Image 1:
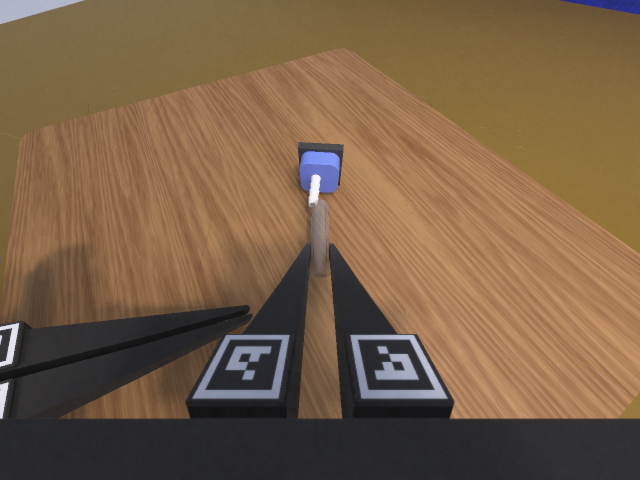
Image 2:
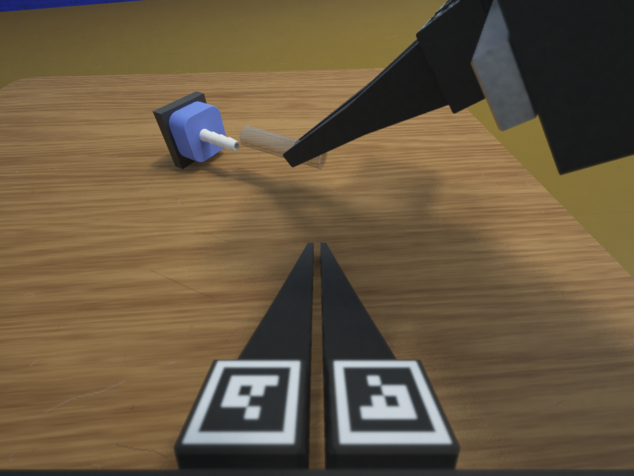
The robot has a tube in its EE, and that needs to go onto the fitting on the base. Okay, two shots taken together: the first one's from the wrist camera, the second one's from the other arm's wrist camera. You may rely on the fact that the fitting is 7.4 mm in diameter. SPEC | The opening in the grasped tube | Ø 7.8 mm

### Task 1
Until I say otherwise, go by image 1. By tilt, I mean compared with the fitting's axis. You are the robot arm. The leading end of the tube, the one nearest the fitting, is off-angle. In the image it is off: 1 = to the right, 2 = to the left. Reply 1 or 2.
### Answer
2
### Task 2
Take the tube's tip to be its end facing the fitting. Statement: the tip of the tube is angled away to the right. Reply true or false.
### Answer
false
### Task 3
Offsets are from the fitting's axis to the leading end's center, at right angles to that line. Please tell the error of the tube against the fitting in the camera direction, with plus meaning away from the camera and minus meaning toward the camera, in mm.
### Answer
-5.5 mm
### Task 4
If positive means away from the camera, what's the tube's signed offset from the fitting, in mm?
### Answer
-5.5 mm
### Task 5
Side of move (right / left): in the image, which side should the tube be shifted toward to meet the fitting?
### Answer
Left
